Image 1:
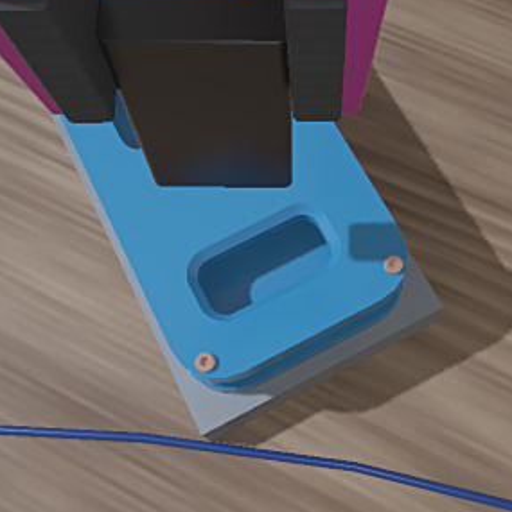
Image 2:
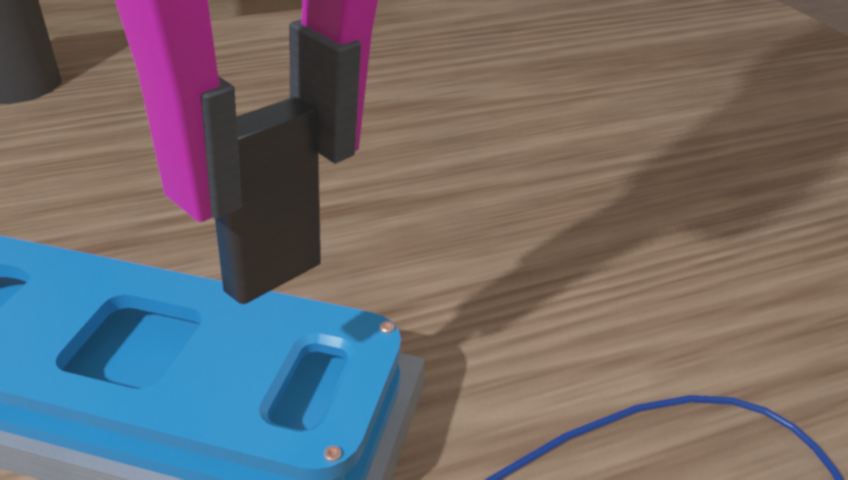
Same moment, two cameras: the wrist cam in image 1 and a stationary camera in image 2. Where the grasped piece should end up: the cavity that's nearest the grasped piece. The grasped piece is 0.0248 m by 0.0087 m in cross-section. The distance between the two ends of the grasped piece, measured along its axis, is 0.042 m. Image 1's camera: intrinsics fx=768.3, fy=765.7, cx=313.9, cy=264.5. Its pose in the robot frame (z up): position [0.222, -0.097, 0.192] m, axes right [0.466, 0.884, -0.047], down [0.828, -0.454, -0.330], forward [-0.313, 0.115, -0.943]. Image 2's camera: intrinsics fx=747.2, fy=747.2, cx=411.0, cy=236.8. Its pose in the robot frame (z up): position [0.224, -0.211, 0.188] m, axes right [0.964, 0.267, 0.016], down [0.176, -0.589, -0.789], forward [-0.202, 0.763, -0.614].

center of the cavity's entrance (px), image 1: (263, 260)
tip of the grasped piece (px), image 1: (224, 166)
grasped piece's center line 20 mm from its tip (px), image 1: (212, 106)
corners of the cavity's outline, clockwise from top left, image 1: (189, 265), (309, 204), (339, 256), (216, 319)
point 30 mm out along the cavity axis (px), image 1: (246, 206)
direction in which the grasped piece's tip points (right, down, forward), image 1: [-0.02, 0.34, 0.94]
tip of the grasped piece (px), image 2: (273, 276)
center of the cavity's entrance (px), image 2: (308, 379)
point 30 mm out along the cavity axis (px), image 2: (300, 297)
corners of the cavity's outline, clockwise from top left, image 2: (305, 335), (351, 345), (312, 428), (261, 416)
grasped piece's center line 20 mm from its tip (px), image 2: (268, 206)
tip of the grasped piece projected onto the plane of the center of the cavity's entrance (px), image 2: (286, 375)
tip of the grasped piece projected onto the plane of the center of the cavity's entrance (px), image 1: (249, 238)

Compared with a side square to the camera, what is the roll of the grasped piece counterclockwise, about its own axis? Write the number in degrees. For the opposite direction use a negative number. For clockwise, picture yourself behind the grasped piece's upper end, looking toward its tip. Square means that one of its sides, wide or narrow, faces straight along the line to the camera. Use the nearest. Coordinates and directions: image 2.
+36

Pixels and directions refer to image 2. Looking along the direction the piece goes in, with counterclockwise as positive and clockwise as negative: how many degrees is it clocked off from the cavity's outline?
-28°

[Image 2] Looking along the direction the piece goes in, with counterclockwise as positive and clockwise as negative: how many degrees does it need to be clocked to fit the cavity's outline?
28°

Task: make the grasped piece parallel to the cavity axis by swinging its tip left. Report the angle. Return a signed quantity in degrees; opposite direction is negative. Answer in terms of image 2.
-3

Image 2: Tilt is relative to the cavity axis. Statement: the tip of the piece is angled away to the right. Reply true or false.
false

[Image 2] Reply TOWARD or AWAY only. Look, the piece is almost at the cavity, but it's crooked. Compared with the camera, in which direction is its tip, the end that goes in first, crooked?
TOWARD

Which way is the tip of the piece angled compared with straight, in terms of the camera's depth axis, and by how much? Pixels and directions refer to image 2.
Toward the camera, 3°

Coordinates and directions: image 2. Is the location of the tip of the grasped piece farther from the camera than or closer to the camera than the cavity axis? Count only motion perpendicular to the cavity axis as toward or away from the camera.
farther

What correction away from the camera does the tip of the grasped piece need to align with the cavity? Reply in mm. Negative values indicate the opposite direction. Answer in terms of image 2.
-2.5
